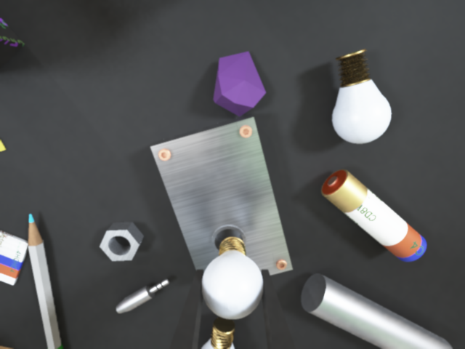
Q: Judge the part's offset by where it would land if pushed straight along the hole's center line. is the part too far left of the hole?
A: no

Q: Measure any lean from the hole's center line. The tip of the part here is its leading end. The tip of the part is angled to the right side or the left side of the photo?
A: It is angled to the right side.

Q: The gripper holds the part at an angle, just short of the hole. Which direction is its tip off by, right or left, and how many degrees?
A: Right, 2 degrees

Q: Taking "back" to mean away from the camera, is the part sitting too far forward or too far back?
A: too far back
